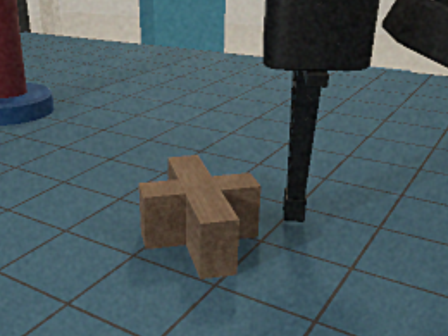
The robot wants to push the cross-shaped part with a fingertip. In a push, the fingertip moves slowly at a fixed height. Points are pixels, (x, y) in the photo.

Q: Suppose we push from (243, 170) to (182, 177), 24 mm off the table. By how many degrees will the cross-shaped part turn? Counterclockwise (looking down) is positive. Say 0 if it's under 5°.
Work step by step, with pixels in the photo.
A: In the photo, it goes mostly left.
The center of mass is at (198, 210). Projected to the push's height, it's at (199, 198).
The push's line passes above the center of mass.
Pushing left, above the center of mass, turns it counterclockwise.
Answer: 23
